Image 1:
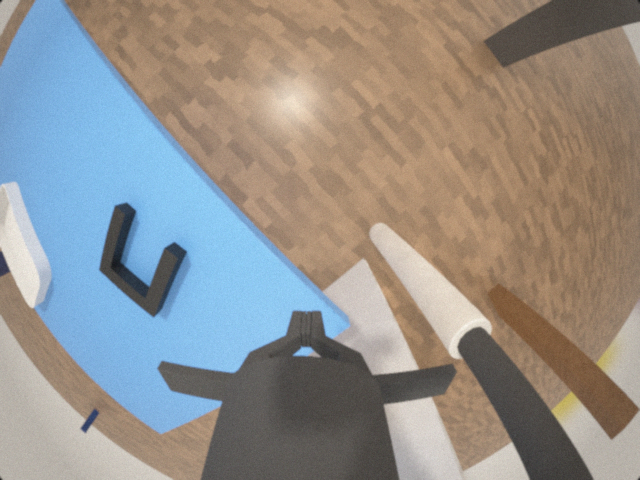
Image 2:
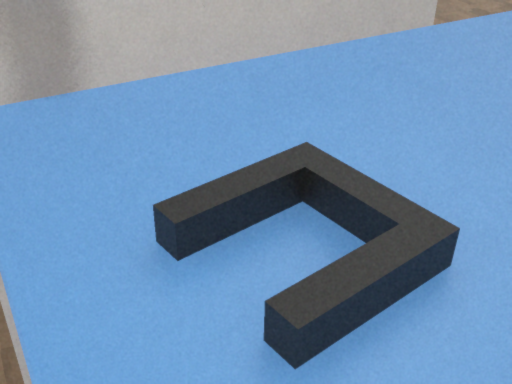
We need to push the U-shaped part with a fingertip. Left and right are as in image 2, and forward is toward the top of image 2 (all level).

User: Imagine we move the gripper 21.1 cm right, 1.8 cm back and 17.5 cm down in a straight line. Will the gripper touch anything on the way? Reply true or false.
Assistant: true
